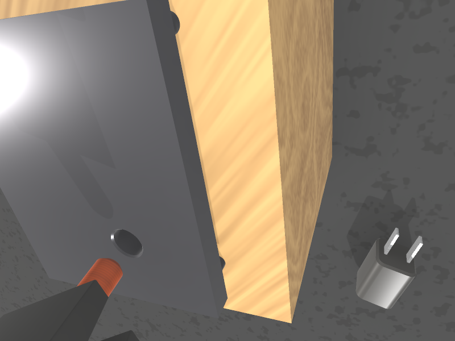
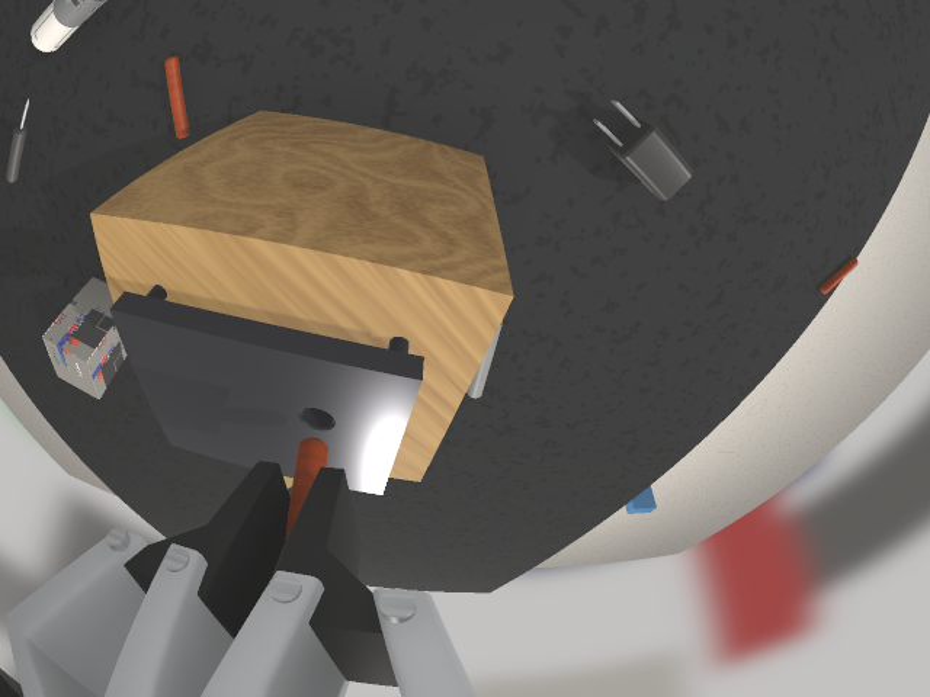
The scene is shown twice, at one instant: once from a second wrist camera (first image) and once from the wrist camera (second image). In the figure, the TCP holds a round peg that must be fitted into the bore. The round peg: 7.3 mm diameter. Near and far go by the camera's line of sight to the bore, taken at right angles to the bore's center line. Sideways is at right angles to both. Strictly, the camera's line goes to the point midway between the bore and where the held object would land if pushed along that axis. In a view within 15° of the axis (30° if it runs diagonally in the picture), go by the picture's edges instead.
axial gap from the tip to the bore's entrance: 7.0 mm
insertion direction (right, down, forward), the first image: [0.35, -0.50, 0.79]
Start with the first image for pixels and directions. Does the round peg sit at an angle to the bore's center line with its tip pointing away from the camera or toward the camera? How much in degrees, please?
toward, 2 degrees
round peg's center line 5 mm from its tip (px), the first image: (100, 281)
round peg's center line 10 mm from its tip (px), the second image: (309, 479)
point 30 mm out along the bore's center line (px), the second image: (291, 532)
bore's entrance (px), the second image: (316, 419)
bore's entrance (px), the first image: (126, 243)
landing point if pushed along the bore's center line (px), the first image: (128, 246)
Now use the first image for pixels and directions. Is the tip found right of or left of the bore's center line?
right
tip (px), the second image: (314, 443)
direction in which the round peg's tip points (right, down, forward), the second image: [-0.11, -0.68, 0.72]
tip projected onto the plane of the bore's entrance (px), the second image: (319, 419)
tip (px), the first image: (111, 265)
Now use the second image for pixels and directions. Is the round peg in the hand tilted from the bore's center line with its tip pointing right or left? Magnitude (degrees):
left, 4 degrees
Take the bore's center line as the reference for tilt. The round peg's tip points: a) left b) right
a
